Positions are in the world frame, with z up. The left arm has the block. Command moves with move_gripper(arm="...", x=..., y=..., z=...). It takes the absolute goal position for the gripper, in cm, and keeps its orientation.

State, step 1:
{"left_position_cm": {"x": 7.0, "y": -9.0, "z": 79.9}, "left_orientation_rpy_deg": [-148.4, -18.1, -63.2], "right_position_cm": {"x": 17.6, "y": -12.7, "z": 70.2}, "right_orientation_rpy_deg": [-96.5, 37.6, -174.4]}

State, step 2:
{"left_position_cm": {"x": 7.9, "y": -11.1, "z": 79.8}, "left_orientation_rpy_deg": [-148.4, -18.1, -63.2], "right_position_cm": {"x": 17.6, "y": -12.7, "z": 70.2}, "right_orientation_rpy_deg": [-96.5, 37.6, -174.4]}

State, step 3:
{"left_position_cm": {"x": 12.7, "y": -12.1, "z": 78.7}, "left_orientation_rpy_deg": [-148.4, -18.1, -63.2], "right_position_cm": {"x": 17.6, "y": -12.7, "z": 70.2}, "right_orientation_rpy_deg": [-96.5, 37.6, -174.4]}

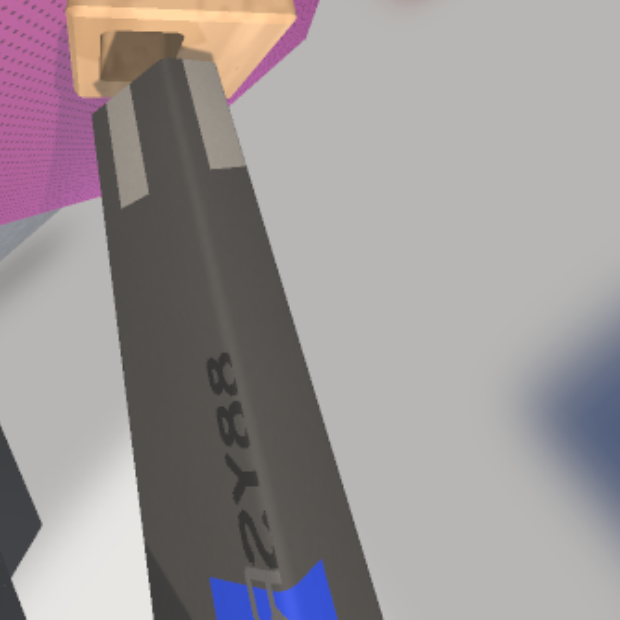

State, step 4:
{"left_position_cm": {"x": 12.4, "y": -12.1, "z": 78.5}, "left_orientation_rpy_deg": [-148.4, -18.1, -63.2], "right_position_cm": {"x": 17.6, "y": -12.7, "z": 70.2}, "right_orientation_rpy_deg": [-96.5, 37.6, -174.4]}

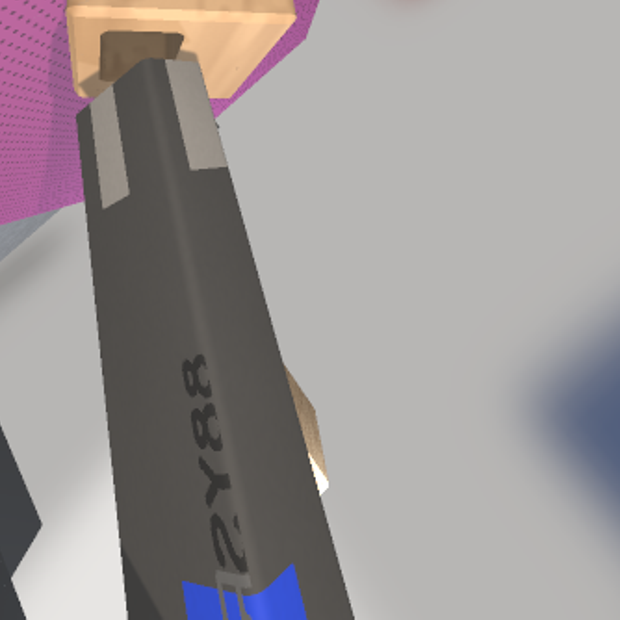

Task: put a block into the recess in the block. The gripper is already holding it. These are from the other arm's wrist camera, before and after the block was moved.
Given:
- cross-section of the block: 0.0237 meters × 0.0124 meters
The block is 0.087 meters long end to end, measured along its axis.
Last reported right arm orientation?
[-96.5, 37.6, -174.4]
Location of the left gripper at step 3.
{"x": 12.7, "y": -12.1, "z": 78.7}
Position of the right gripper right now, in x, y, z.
{"x": 17.6, "y": -12.7, "z": 70.2}
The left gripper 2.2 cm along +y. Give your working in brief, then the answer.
Now at {"x": 12.4, "y": -12.1, "z": 78.5}
Move by {"x": 0.0, "y": 2.2, "z": 0.0}
x: 12.4 + 0.0 = 12.4
y: -12.1 + 2.2 = -9.9
z: 78.5 + 0.0 = 78.5
Answer: move_gripper(arm="left", x=12.4, y=-9.9, z=78.5)
